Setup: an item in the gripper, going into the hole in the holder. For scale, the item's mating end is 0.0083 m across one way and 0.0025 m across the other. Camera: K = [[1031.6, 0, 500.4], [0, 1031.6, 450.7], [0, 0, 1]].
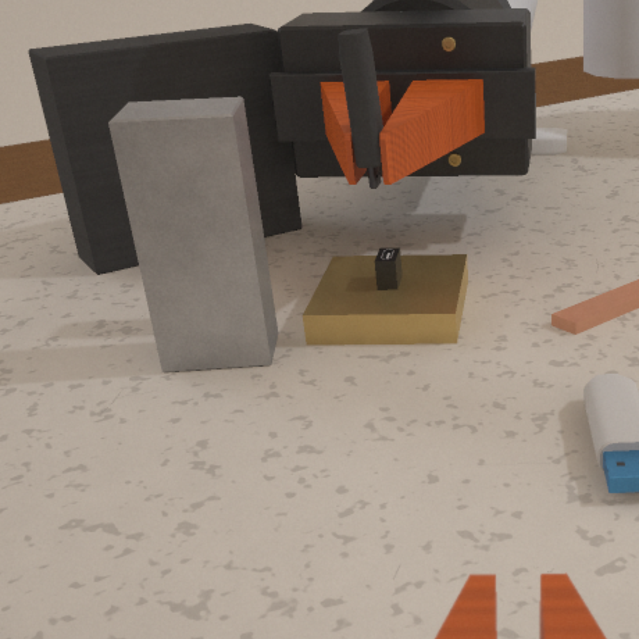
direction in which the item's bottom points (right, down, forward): [0.09, 0.87, 0.49]
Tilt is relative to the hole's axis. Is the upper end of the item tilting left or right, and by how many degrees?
Left, 3 degrees
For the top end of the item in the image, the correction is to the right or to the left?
right
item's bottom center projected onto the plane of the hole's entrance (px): (382, 258)
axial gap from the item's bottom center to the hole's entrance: 23.3 mm
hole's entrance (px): (387, 254)
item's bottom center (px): (375, 185)
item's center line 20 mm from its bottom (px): (365, 118)
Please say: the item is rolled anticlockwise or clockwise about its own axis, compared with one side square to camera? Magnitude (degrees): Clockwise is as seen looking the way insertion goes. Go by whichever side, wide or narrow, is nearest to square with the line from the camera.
12° clockwise
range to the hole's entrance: 34.0 cm
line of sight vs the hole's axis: 71°
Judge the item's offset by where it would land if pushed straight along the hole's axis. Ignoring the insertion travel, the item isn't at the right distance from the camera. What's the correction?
Move it farther from the camera.
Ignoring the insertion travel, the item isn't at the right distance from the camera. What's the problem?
It's too close to the camera.
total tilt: 4°
